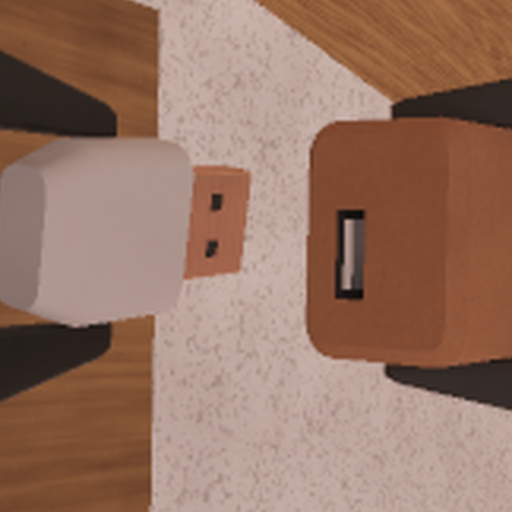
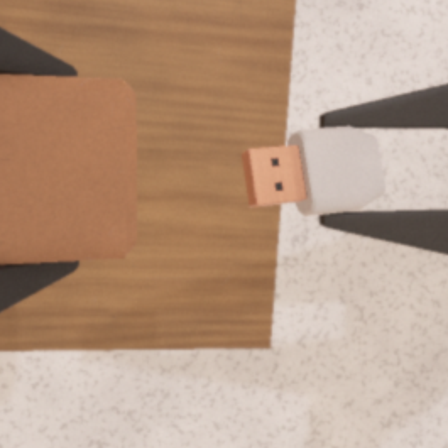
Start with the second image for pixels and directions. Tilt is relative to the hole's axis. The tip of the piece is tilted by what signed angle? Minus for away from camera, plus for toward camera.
+2°
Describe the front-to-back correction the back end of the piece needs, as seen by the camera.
Leaning toward the camera
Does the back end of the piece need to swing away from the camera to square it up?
No
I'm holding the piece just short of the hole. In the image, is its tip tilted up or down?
Down
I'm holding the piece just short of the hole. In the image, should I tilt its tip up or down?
Up
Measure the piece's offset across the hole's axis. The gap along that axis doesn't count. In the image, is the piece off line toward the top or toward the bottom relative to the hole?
Toward the bottom
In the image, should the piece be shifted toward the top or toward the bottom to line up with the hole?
Toward the top
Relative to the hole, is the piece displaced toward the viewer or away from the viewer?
Toward the viewer
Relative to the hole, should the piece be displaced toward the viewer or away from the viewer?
Away from the viewer
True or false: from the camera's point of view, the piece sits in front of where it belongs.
True
